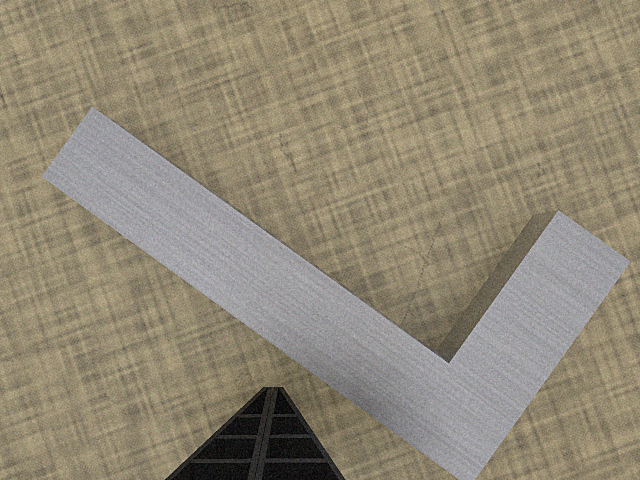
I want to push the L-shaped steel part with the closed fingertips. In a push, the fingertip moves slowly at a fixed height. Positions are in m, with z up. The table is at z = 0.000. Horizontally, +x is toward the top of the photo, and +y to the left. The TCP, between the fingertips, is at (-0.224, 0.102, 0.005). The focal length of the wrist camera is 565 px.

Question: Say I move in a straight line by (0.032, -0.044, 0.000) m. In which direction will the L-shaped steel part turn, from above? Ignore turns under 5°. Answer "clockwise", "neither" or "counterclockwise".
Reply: counterclockwise
